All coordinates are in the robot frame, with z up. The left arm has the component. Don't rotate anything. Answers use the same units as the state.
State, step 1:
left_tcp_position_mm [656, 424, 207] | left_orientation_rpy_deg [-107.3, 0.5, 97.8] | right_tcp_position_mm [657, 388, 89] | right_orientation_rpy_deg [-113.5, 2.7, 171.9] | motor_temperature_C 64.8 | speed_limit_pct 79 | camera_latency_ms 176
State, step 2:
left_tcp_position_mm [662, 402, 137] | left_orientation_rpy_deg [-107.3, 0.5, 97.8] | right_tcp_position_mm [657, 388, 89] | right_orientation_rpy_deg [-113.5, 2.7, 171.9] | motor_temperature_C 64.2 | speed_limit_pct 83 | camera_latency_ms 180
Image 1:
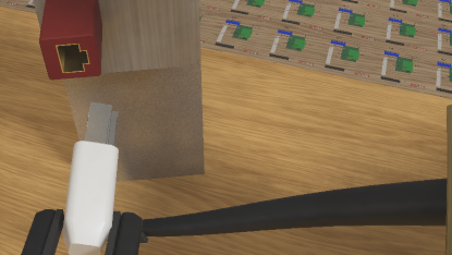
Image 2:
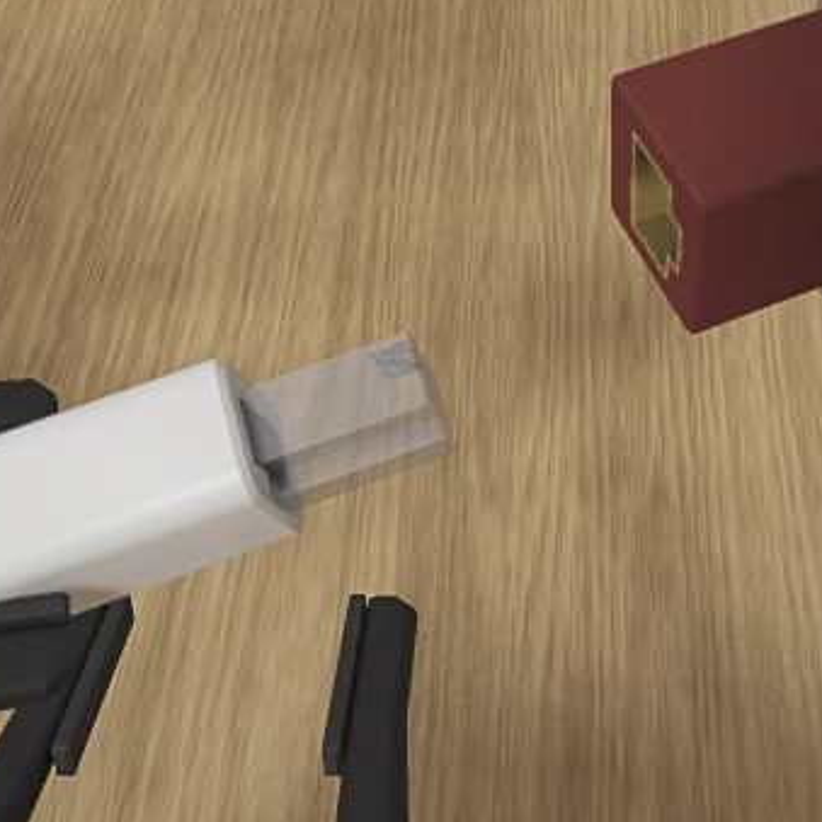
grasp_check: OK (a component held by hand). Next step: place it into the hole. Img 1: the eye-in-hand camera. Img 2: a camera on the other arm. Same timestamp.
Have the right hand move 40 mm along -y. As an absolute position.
[657, 348, 89]
